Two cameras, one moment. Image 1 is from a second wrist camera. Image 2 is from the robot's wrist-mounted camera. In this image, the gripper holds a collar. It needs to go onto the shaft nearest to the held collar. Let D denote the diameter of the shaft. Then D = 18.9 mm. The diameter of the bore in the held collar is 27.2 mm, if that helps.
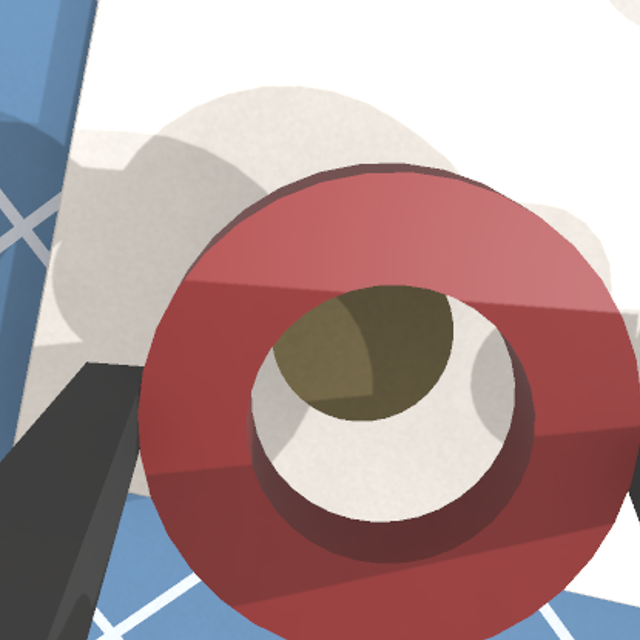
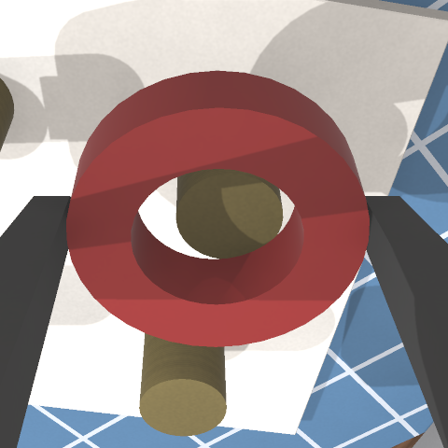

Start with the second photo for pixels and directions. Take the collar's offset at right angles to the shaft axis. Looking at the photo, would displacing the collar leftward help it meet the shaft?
No
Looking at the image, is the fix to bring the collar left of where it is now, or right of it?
The fix is to bring it right.
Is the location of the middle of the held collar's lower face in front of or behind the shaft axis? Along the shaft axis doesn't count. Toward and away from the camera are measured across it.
In front
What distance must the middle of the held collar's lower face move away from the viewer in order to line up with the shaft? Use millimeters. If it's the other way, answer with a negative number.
6
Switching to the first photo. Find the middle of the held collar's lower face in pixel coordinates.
[383, 397]
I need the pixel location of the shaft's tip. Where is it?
[362, 333]
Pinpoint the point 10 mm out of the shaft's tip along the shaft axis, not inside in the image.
[367, 354]
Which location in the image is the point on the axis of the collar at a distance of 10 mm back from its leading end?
[389, 423]
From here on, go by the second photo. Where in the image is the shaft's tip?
[229, 218]
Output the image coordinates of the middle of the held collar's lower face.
[215, 197]
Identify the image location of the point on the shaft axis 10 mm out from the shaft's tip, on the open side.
[231, 254]
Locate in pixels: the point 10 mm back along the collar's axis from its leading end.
[216, 233]
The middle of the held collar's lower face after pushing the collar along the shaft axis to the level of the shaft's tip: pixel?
[215, 190]
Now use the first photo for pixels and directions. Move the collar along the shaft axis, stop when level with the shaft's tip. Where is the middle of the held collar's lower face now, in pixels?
[382, 391]
